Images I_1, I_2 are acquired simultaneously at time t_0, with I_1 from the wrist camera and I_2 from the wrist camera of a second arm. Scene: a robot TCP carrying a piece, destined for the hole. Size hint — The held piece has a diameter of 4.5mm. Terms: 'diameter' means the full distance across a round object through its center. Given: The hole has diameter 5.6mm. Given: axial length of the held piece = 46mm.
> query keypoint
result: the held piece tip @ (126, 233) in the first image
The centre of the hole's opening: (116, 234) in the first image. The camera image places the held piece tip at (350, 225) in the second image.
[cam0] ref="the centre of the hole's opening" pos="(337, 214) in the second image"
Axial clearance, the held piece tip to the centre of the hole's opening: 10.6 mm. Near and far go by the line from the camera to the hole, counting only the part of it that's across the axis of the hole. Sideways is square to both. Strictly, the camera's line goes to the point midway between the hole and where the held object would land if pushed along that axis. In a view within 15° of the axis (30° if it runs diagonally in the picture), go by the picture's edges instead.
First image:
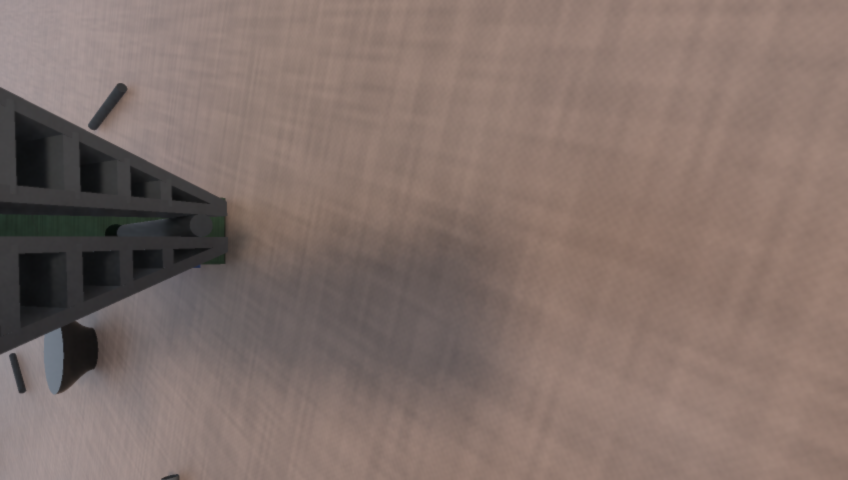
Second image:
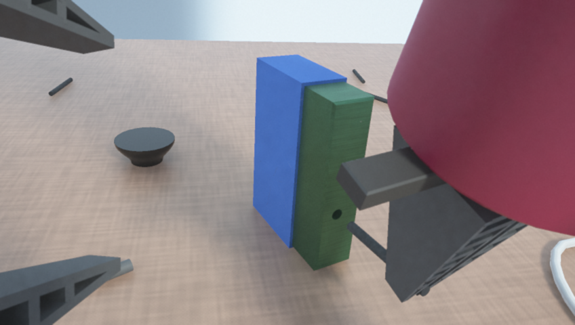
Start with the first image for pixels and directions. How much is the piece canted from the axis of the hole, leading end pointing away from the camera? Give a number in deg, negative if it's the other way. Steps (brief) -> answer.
If it were straight, the piece would be seen about 17° from end-on
It's seen about 16° from end-on
Its tail end leans 17 - 16 = 1° closer to the camera, so its leading end points farther from the camera
Answer: 1

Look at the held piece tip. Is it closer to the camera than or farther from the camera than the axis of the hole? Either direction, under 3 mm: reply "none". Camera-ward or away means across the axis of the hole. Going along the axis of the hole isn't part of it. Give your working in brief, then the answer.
The first image: leading end at (126, 233), hole at (116, 234)
The second image: leading end at (350, 225), hole at (337, 214)
Let g be the gap along the axis, d the offset away from the first image's camera, and s the offset downward in the first image
s ≈ -0.1 mm
In the first image it looks 2.3 mm out along the axis: 0.28 g + 0.96 d = 2.3
In the second image it looks 7.7 mm out along the axis: 0.76 g + 0.52 d - 0.38 s = 7.7
Solving: g = 10.5 mm, d = -0.7 mm
Answer: none
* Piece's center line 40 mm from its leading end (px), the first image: (189, 226)
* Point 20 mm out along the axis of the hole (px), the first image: (142, 231)
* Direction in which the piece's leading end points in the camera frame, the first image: [-0.72, 0.02, 0.69]
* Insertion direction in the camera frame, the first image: [-0.74, 0.02, 0.68]
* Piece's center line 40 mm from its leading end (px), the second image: (414, 281)
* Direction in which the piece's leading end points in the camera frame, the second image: [-0.48, -0.42, 0.77]
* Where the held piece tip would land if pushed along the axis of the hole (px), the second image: (337, 213)
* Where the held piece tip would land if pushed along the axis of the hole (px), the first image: (113, 234)

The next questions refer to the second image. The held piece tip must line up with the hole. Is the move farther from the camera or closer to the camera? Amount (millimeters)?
Farther, 0.5 mm

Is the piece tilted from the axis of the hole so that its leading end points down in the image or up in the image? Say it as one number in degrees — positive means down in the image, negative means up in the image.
1
